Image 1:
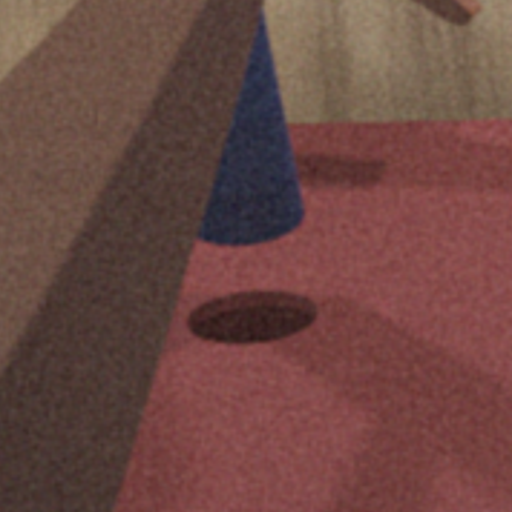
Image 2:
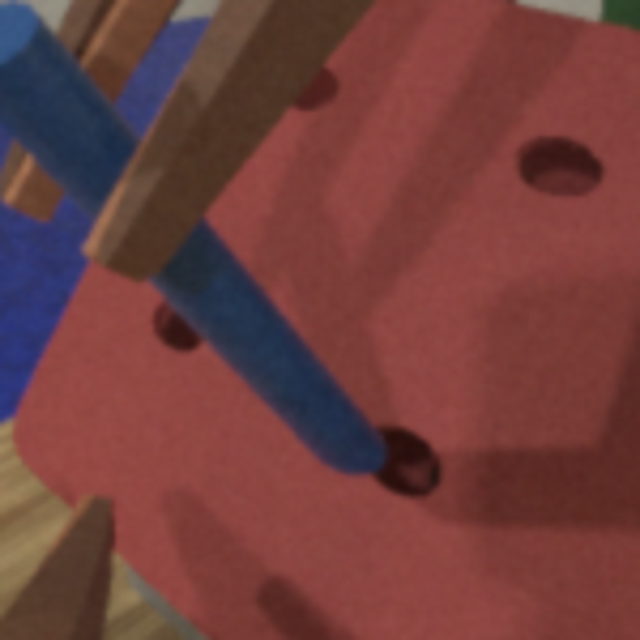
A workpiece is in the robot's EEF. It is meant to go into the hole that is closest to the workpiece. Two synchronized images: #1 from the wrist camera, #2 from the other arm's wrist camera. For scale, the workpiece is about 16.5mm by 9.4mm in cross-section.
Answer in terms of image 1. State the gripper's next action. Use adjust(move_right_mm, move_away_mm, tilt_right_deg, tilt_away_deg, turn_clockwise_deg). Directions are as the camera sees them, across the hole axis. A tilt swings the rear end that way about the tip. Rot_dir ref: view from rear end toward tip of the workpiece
adjust(-0.1, -0.2, 5, 16, -1)

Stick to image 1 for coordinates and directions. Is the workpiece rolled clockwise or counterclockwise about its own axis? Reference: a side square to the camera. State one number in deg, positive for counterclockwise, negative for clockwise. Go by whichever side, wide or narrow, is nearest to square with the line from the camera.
-25
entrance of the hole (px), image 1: [253, 316]
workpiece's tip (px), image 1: [243, 216]
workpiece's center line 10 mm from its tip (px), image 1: [231, 167]
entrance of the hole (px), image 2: [399, 460]
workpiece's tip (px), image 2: [343, 440]
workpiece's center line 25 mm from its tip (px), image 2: [266, 353]
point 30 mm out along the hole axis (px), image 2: [289, 418]
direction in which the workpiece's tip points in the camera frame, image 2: [0.41, 0.47, 0.78]
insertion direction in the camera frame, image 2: [0.56, 0.23, 0.80]
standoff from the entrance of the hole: 16 mm
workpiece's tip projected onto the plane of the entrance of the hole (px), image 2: [398, 461]
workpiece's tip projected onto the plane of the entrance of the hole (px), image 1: [254, 315]

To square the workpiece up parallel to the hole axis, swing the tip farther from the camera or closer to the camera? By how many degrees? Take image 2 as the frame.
2° closer

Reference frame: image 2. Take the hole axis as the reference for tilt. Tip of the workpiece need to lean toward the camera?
Yes
